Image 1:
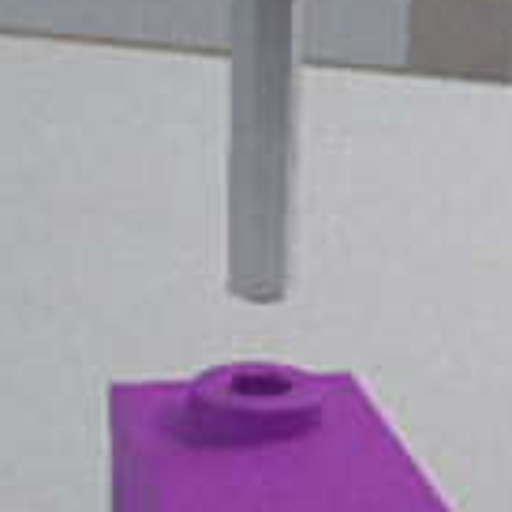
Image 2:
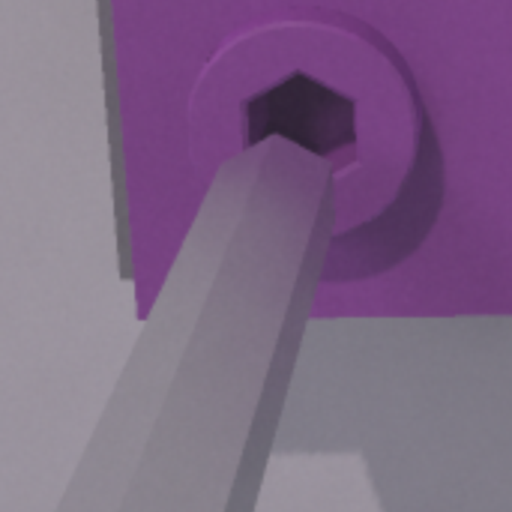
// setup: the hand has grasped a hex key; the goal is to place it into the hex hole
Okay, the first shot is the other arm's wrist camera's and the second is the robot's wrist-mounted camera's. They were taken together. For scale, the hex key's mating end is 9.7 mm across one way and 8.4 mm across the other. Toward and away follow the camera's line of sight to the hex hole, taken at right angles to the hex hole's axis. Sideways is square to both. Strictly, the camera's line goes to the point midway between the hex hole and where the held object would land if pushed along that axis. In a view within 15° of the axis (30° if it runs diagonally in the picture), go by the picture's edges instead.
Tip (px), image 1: [260, 294]
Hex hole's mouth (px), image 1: [258, 384]
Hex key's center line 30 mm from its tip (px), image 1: [265, 78]
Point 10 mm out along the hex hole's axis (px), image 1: [259, 317]
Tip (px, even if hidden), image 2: [279, 190]
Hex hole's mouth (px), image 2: [301, 134]
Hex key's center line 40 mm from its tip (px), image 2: [182, 448]
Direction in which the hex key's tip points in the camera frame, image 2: [-0.02, -0.29, 0.96]
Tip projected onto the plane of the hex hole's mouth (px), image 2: [301, 132]
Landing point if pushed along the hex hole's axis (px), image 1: [259, 384]
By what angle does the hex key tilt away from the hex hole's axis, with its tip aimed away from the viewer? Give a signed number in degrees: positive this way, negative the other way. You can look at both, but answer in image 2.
0
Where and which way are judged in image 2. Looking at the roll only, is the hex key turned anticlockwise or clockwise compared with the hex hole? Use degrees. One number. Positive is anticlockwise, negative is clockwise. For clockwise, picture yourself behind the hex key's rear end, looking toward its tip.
0
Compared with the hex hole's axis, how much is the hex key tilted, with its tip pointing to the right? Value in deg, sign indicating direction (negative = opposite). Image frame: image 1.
0
